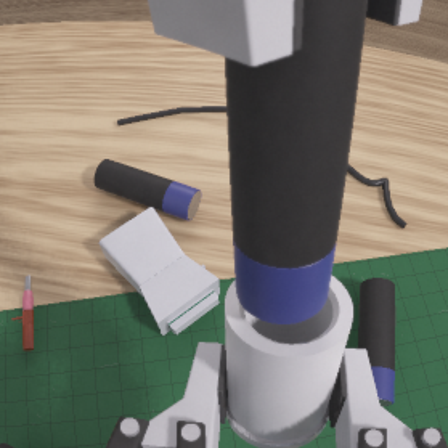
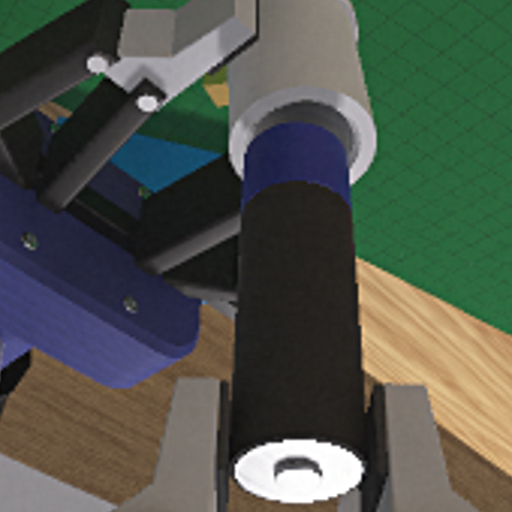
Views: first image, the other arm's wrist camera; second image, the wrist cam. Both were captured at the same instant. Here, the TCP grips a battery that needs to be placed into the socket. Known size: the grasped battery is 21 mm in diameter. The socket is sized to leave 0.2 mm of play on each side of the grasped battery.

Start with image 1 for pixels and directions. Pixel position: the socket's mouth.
(289, 304)

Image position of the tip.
(282, 288)

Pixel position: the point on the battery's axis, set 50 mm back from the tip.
(292, 77)

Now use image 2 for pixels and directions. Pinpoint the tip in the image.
(295, 161)

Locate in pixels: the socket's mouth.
(303, 146)

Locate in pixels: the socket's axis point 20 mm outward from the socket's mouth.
(310, 213)

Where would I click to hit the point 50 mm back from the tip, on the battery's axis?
(298, 364)

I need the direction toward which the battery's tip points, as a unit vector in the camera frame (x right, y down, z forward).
[0.04, -0.69, 0.72]

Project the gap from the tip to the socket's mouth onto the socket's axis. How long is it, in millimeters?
6 mm

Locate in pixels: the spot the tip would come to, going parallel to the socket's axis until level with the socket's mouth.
(293, 142)

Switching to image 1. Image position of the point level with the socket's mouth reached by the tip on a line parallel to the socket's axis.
(280, 306)

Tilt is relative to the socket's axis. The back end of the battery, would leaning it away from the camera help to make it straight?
Yes

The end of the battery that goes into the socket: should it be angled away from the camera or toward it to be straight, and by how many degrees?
Toward the camera, 3°

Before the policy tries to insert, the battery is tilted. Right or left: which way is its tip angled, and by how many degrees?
Right, 2 degrees

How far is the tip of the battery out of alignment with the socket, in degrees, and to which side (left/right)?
2 degrees, right

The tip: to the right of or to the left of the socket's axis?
Left

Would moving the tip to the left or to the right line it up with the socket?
Right

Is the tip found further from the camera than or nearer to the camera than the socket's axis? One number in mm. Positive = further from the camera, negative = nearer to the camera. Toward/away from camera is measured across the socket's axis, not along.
-1
